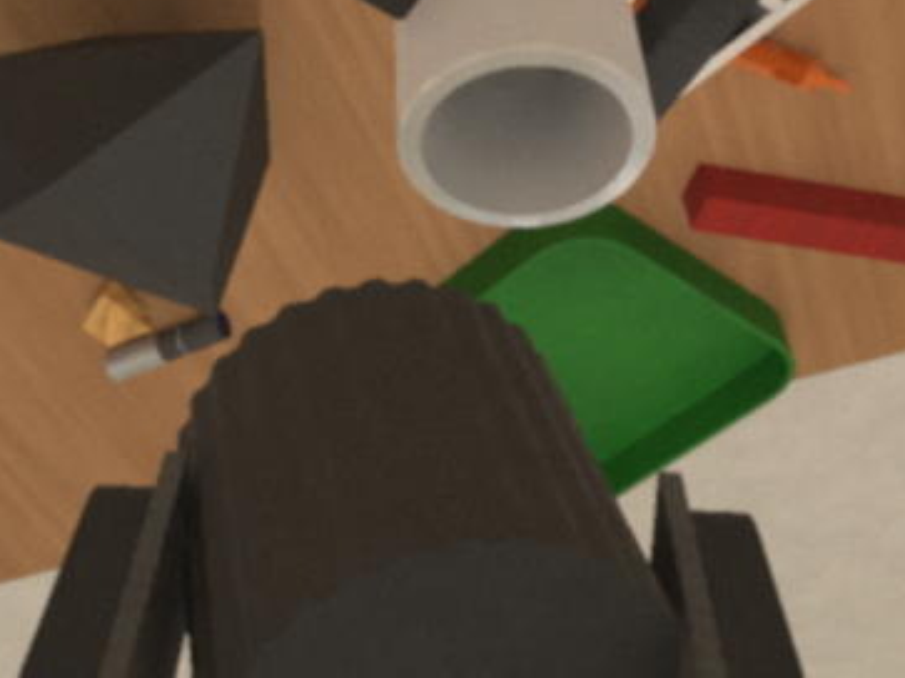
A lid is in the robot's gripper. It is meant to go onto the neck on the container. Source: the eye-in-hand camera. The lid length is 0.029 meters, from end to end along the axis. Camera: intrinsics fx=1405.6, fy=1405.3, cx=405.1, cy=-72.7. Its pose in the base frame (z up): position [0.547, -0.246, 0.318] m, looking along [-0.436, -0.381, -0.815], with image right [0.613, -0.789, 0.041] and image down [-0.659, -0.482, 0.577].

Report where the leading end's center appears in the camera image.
[371, 448]
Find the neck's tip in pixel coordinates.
[526, 144]
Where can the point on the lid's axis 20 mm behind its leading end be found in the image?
[424, 632]
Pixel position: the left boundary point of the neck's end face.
[402, 149]
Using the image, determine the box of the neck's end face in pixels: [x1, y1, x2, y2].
[402, 51, 650, 227]
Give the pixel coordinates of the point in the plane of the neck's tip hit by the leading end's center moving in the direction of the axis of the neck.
[373, 177]
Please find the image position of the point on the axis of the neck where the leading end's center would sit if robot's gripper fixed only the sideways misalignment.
[556, 414]
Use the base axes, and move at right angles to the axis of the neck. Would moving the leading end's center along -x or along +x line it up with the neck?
+x
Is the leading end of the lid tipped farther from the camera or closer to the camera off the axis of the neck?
Farther
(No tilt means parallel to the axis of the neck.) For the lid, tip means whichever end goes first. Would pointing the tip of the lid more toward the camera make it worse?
No
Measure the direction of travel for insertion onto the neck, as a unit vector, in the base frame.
[0.04, 0.00, -1.00]
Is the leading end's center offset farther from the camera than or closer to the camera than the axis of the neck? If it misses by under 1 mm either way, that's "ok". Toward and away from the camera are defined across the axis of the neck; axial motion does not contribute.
Farther
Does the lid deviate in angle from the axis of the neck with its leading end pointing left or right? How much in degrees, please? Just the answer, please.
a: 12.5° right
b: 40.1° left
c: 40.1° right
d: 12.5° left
d
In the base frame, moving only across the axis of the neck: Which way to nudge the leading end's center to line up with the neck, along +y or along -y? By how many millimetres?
-y, 9.3 mm
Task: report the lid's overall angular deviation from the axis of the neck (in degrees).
21.8°
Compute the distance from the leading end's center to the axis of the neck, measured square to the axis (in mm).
16.0 mm
